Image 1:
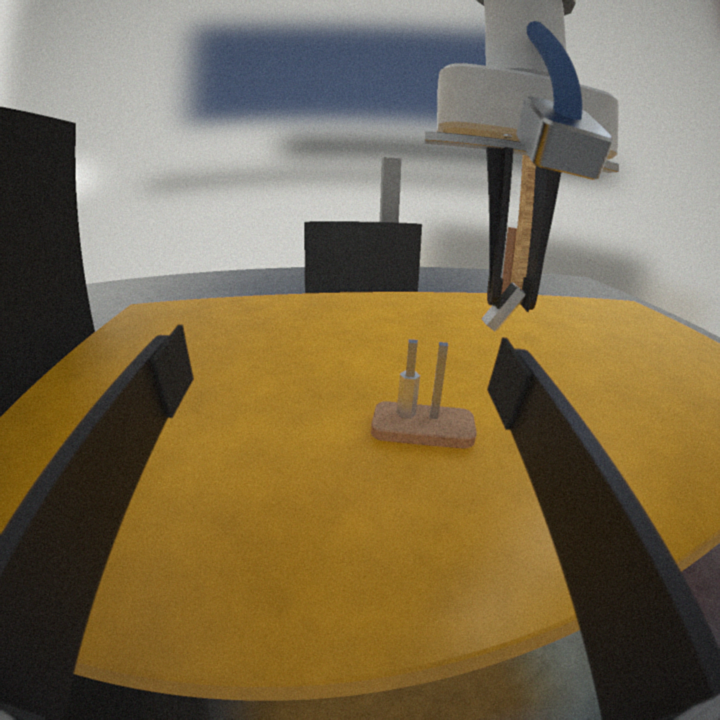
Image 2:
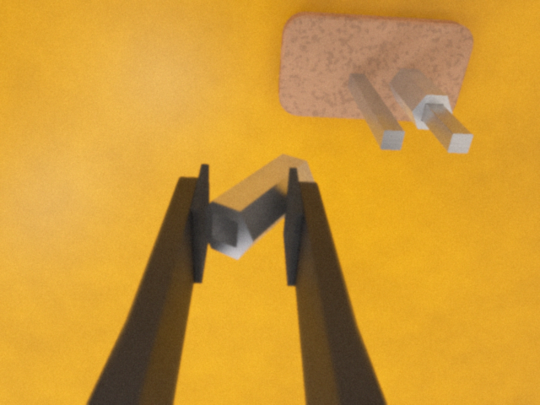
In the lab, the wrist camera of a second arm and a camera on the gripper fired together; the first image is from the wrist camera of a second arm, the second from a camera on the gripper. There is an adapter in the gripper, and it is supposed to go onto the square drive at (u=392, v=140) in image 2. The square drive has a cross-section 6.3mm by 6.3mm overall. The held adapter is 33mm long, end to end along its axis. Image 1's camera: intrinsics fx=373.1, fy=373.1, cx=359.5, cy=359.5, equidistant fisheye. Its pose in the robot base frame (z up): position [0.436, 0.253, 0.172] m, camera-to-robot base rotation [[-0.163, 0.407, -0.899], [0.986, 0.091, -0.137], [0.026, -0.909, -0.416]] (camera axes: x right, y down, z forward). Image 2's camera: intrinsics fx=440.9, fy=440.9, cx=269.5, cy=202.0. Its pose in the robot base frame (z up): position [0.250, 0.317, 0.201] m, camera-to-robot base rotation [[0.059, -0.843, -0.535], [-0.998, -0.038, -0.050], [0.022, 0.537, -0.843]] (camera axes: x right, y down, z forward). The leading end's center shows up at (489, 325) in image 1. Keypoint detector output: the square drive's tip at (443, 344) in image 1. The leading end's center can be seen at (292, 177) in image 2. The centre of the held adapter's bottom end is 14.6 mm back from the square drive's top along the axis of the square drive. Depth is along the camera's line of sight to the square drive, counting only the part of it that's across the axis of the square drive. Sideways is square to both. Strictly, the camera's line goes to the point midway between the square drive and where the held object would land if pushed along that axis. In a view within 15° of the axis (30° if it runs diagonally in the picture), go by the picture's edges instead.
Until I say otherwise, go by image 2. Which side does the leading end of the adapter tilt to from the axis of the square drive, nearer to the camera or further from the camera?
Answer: Further
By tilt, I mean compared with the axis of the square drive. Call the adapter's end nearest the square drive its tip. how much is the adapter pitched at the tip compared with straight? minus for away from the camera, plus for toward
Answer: -17.6°
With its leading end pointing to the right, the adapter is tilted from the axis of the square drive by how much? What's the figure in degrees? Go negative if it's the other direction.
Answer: 26.2
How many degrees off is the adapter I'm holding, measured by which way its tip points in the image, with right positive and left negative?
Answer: 26.2°
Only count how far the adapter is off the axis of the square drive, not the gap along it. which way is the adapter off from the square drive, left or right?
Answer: left
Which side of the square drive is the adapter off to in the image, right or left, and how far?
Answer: Left, 30 mm
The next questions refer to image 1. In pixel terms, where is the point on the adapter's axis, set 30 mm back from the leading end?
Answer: (516, 292)
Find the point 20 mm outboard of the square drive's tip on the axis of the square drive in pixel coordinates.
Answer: (446, 316)
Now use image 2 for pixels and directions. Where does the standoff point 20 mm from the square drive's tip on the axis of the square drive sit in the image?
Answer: (411, 172)
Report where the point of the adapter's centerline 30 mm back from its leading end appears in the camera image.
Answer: (232, 224)
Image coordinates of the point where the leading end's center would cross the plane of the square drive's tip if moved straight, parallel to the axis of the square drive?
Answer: (289, 154)
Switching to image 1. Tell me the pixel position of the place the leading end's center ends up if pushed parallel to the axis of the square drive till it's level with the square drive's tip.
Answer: (486, 344)
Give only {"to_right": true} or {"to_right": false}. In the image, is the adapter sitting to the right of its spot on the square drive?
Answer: {"to_right": true}
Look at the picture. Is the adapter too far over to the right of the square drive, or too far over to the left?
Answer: right
